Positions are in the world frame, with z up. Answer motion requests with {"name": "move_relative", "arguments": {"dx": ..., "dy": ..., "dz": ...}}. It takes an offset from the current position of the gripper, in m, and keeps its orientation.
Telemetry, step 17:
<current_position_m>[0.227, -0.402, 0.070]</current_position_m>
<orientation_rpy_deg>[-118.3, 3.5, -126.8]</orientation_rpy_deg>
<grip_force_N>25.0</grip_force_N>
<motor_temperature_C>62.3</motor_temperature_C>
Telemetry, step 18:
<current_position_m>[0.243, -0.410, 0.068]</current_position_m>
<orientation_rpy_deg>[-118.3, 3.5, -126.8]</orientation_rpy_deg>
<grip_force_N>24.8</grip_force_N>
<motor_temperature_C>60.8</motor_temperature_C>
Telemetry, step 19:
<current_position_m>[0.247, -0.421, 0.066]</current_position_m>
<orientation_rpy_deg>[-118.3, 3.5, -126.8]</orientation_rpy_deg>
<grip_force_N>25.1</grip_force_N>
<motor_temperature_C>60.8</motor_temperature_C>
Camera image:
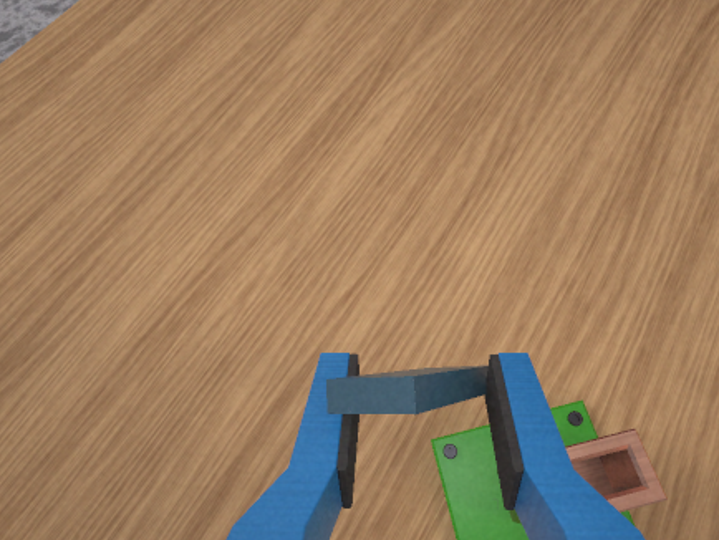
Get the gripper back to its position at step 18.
{"name": "move_relative", "arguments": {"dx": -0.004, "dy": 0.011, "dz": 0.002}}
